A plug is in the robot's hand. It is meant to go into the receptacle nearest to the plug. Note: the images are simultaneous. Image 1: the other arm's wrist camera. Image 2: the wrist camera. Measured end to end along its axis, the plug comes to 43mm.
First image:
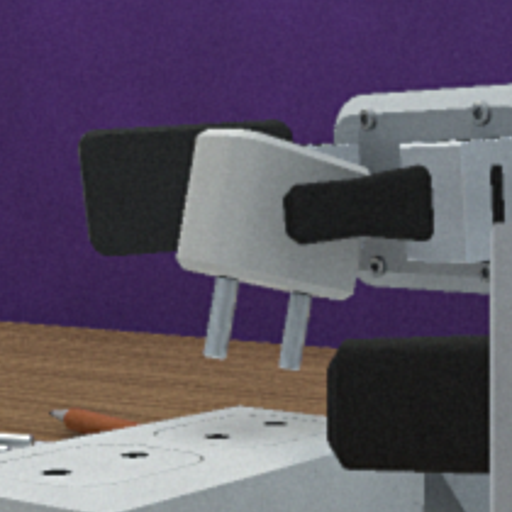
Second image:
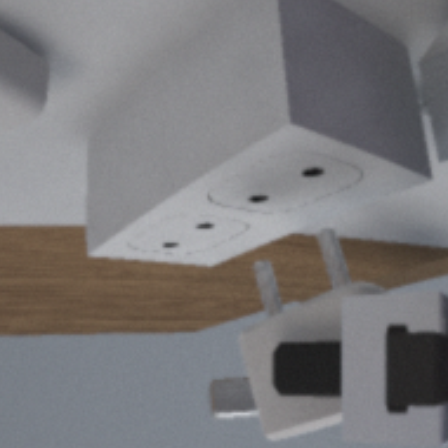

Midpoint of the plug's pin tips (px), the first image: (252, 363)
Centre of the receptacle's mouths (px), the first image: (247, 430)
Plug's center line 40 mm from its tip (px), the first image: (286, 163)
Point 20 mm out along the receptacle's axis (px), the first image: (247, 331)
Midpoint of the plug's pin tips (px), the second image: (292, 247)
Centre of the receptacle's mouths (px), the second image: (284, 186)
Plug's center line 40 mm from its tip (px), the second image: (339, 410)
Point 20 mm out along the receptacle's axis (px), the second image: (292, 267)
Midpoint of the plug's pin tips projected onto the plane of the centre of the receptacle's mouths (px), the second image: (287, 192)
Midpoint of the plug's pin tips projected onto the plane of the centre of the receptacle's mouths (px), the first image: (252, 433)
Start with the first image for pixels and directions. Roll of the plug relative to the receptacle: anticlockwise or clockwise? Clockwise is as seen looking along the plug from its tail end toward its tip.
Clockwise
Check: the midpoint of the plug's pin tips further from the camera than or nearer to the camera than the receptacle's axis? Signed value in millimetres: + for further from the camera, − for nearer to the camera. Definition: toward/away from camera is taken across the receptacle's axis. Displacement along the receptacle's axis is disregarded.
-4
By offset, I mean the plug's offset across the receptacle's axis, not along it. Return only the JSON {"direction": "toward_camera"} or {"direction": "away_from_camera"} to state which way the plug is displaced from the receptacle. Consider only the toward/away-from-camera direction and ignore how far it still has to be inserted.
{"direction": "toward_camera"}
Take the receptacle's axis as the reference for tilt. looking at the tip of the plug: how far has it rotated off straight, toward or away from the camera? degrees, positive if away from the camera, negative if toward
-6°
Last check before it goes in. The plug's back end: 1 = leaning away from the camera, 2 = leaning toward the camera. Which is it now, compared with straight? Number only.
1
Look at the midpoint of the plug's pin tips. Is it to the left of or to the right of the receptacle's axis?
Right
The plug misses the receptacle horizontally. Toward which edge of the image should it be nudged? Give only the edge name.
left
